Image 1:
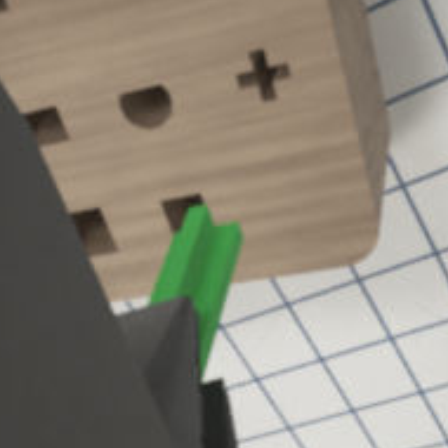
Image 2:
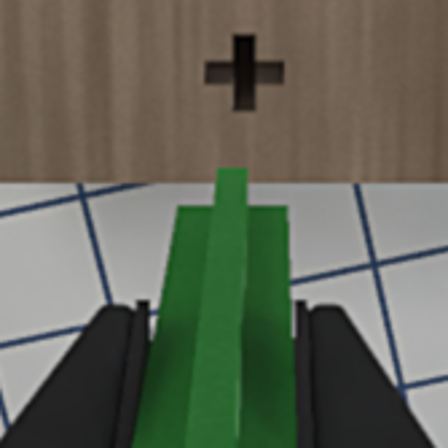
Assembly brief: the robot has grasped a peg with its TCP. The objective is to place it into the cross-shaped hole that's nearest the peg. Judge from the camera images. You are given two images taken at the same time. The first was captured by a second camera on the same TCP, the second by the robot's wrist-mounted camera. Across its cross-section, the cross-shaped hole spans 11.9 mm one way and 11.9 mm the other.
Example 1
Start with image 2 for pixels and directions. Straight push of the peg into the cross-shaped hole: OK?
Yes. It's lined up and straight, so slide it straight in.
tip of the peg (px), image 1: [209, 234]
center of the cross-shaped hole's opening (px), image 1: [263, 76]
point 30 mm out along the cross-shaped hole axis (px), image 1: [240, 142]
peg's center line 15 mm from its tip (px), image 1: [192, 285]
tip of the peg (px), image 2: [233, 219]
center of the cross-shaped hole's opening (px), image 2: [243, 72]
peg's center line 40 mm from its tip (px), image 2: [220, 397]
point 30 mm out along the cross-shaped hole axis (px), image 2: [239, 130]
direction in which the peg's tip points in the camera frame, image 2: [0.00, -0.17, 0.98]
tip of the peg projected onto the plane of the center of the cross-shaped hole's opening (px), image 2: [243, 73]
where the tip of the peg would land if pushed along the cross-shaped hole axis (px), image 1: [263, 76]
